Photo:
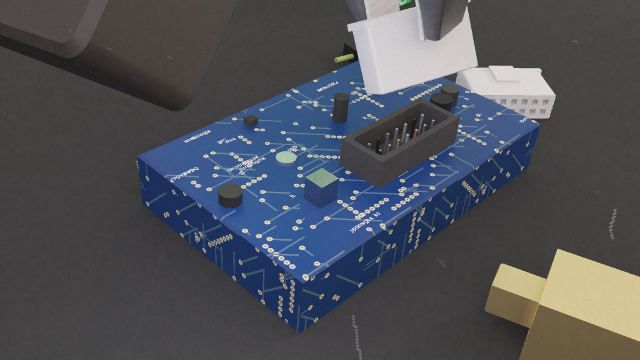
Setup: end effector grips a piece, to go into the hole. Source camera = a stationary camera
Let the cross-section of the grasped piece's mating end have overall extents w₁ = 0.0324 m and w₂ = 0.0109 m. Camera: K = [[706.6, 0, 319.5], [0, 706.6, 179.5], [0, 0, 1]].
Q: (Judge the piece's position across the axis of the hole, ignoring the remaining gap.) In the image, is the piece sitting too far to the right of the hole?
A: Yes
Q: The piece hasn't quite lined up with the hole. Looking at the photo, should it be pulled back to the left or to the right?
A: It should be pulled back to the left.
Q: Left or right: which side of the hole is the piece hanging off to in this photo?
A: right
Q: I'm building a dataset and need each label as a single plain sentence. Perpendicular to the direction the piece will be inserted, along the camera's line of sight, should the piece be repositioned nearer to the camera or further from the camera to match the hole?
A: It should be repositioned nearer to the camera.
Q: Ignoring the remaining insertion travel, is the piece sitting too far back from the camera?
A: Yes.
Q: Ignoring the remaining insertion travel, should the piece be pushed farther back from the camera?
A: No.
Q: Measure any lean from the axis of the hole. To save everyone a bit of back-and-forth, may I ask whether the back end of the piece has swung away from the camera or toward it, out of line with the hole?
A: Away
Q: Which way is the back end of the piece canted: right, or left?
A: It's canted left.
